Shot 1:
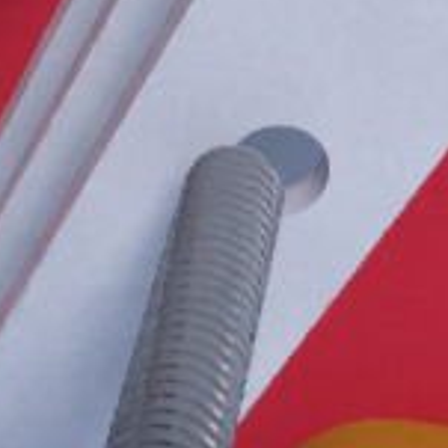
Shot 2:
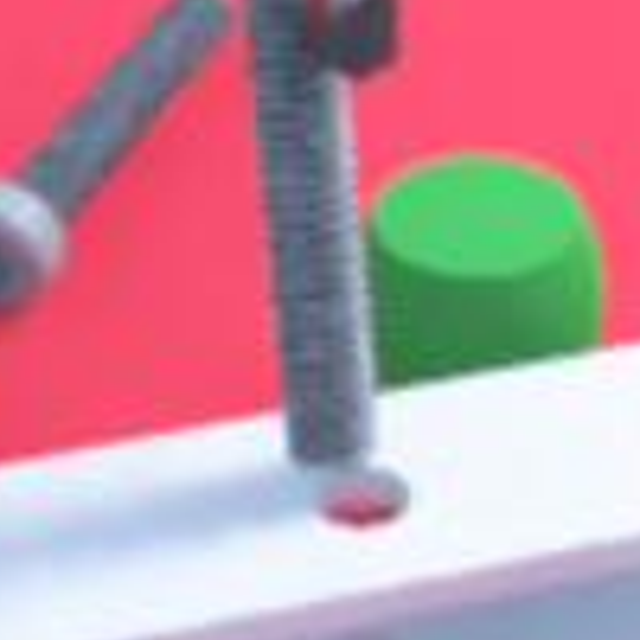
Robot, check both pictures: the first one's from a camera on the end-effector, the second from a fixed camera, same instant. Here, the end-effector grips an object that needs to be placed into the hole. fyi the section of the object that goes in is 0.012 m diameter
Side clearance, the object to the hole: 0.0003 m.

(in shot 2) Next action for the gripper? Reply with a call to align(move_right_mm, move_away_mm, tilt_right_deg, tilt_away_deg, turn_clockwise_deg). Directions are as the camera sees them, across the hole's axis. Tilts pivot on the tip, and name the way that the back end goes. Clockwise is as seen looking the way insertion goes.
align(3.4, -4.0, 5, -11, 0)
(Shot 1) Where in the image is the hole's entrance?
(277, 172)
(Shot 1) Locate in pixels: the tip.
(235, 189)
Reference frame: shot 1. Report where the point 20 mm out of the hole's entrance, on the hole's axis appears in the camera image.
(292, 277)
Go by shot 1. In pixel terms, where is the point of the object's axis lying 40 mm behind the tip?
(182, 396)
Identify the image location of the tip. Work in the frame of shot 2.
(333, 450)
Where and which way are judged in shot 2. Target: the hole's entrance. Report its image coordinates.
(361, 496)
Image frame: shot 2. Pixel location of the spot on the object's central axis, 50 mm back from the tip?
(295, 72)
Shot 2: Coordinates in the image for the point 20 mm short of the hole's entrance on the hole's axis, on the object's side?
(361, 365)
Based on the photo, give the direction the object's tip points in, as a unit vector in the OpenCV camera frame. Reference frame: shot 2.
[0.05, 0.94, 0.35]
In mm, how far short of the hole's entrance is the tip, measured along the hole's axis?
4 mm
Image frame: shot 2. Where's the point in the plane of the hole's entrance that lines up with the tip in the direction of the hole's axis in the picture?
(333, 476)
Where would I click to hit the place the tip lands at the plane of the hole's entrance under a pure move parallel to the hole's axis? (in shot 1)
(232, 169)
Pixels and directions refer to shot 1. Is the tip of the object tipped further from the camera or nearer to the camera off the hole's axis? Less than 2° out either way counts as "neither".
Further
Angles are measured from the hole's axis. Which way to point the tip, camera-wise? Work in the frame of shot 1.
Toward the camera.
